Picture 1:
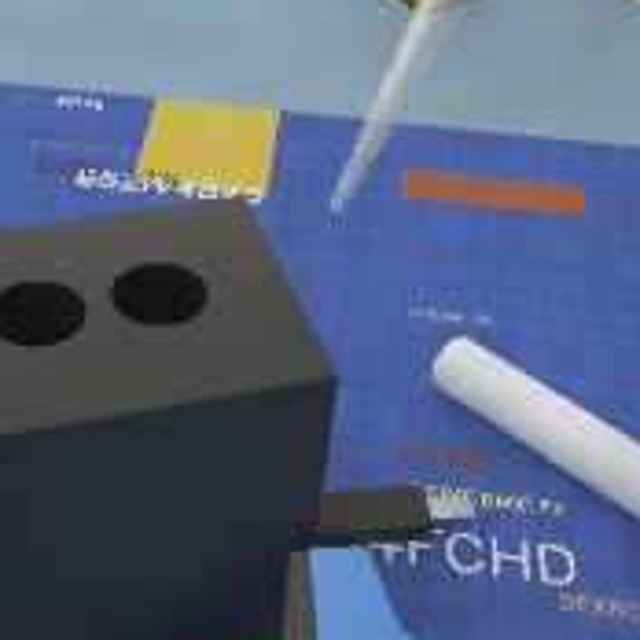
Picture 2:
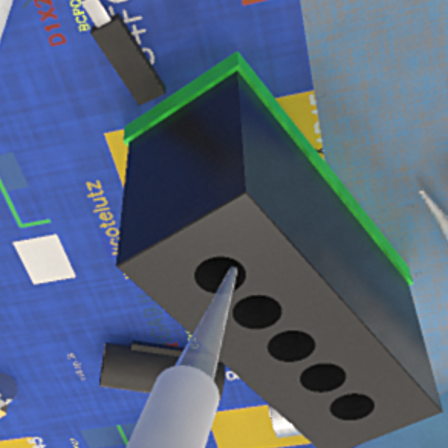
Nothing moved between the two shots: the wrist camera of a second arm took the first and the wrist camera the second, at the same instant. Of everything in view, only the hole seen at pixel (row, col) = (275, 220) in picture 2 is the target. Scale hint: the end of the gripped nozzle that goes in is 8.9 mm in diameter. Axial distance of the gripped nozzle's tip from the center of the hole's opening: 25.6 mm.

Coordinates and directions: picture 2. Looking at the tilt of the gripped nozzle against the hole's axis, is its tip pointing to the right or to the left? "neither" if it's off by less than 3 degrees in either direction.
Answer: Right
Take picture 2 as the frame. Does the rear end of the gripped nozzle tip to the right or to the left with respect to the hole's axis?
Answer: Left
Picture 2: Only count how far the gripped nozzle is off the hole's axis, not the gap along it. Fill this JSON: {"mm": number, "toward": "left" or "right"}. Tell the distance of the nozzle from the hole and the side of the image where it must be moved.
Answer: {"mm": 3.6, "toward": "left"}
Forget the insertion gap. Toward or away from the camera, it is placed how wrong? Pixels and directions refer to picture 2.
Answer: Too much toward the camera
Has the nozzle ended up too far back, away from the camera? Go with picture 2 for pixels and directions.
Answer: No
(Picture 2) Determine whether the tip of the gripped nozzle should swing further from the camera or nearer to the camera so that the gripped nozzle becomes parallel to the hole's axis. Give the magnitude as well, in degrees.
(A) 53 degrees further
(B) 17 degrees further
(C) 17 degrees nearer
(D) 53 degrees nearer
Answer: C
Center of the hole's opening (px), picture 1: [159, 293]
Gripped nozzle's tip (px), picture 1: [335, 208]
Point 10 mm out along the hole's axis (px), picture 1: [160, 242]
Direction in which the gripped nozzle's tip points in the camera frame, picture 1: [-0.36, 0.78, 0.52]
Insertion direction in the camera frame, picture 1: [-0.03, 0.78, 0.63]
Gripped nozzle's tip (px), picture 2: [233, 270]
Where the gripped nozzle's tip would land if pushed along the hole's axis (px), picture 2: [230, 205]
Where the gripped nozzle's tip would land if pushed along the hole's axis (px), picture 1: [317, 347]
